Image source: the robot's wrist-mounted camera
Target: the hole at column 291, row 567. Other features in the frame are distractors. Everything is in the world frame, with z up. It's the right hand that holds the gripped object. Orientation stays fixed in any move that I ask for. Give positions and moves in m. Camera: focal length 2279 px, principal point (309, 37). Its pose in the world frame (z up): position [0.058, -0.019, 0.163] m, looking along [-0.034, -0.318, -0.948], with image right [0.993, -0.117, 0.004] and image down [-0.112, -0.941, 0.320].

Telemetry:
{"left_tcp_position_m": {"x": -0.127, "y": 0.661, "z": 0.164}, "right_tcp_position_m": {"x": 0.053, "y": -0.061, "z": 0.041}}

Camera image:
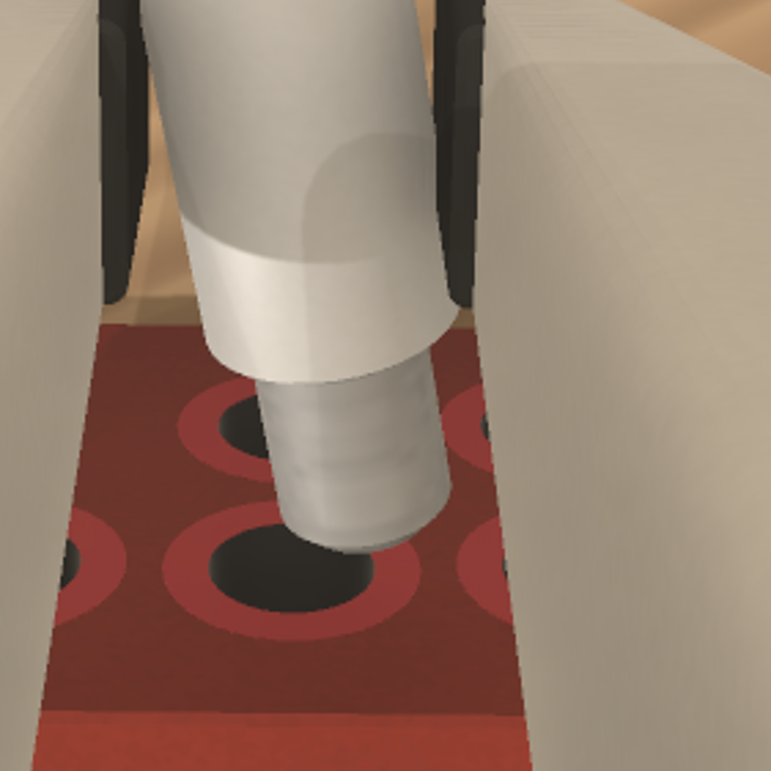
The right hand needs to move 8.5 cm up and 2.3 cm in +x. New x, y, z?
{"x": 0.076, "y": -0.061, "z": 0.126}
